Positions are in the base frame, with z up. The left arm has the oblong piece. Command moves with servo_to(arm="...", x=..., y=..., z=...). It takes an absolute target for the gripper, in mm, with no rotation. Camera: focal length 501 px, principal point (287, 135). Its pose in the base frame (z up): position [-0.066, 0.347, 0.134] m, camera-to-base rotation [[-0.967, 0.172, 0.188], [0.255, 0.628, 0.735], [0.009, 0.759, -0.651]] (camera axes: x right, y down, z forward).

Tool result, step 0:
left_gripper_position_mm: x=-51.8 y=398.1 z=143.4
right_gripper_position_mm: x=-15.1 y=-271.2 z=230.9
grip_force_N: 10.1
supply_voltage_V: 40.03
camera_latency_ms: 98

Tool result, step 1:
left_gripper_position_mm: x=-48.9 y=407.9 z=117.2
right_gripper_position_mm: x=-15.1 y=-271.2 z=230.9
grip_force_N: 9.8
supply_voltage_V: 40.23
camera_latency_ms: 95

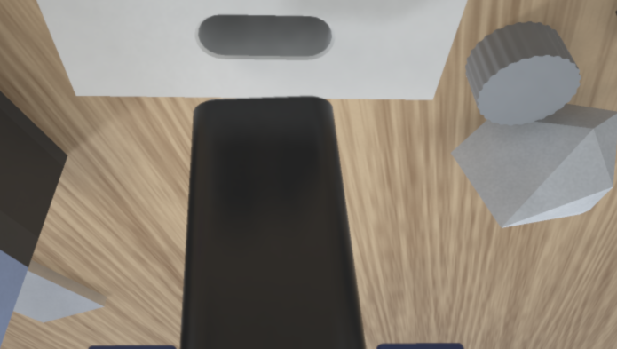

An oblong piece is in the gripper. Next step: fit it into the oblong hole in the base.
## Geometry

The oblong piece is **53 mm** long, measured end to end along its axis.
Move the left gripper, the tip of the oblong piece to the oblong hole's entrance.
servo_to(arm="left", x=-50.1, y=404.0, z=104.2)
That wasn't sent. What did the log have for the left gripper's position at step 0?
x=-51.8 y=398.1 z=143.4
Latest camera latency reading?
95 ms
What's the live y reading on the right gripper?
-271.2
